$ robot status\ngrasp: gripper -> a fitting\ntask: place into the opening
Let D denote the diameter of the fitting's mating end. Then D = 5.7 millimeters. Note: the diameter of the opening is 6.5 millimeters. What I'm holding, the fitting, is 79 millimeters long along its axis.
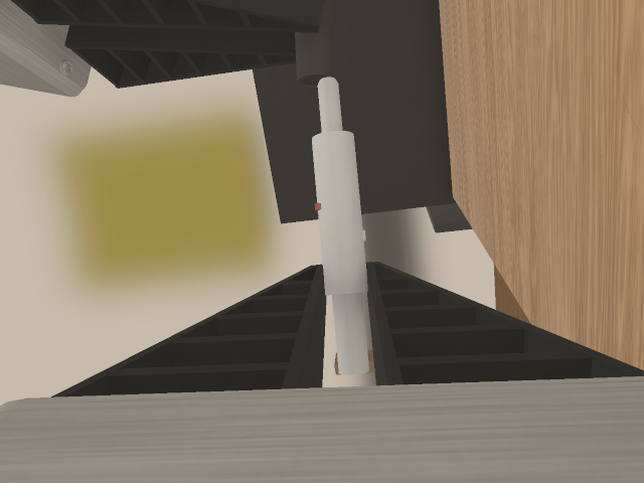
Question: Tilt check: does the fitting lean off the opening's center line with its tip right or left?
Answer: Left
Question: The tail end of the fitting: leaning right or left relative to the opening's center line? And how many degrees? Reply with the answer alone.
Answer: 2.2° right
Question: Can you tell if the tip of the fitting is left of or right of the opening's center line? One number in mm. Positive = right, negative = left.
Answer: +4
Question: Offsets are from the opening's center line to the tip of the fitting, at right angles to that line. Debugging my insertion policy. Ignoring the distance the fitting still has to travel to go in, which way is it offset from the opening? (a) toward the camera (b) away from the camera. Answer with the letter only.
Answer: a
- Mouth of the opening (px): (314,81)
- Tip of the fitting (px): (327,80)
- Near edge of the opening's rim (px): (313,77)
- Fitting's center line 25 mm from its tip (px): (335,169)
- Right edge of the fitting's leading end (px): (335,79)
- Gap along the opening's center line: 2 mm
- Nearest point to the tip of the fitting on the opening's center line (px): (314,87)
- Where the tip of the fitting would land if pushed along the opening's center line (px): (327,74)
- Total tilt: 2.2°
